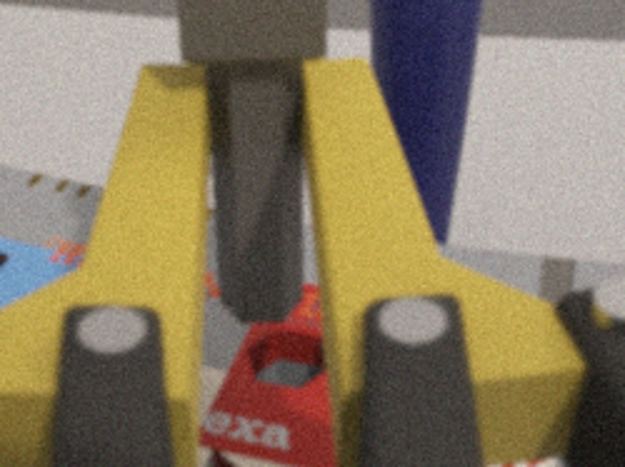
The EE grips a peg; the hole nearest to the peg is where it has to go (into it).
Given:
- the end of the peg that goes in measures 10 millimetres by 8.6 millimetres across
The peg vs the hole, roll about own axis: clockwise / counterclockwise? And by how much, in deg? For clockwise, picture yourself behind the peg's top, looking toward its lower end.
counterclockwise, 19°
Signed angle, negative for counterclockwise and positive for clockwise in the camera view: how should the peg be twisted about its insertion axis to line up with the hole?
19°
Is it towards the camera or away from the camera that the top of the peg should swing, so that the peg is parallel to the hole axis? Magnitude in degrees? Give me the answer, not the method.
0°
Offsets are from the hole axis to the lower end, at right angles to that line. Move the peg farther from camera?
Yes
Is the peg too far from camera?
No
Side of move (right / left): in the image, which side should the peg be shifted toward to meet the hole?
Right
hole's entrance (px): (288, 355)
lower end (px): (261, 299)
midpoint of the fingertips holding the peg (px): (255, 101)
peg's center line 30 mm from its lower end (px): (254, 85)
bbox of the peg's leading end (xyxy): [222, 275, 301, 324]
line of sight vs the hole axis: 45°
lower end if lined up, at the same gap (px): (287, 282)
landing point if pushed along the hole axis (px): (264, 372)
